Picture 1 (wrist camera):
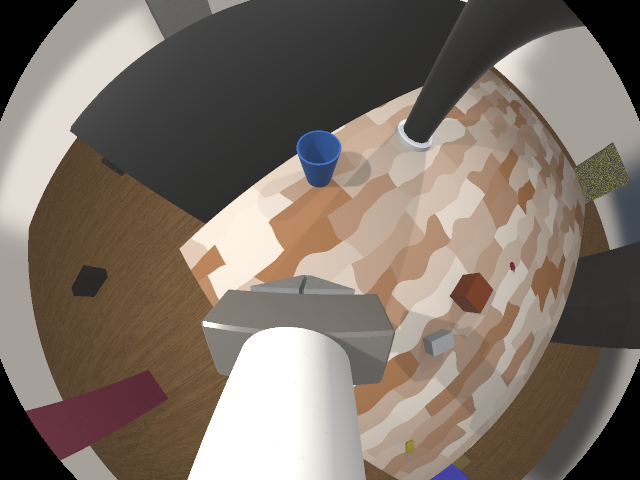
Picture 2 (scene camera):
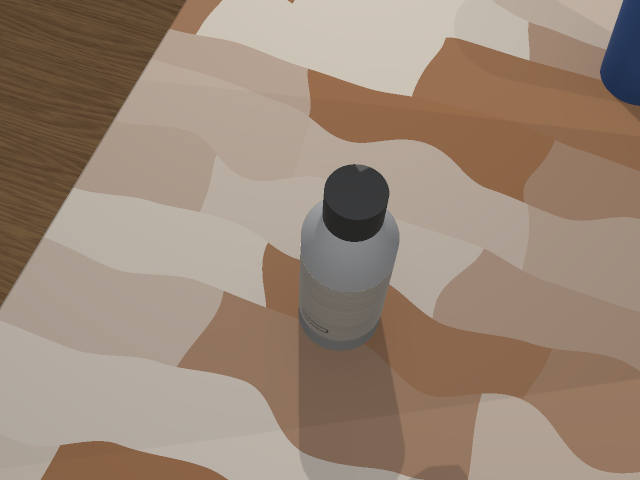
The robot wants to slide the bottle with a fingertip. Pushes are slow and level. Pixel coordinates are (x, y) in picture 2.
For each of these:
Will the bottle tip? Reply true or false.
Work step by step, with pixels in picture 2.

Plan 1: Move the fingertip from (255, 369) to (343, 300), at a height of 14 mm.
Center of mass: (345, 268)
The push is 14 mm up, and the edge of the base is 23 mm past the center of mass.
Tipping takes table friction over about 1.6, and most tables have less.
Answer: false
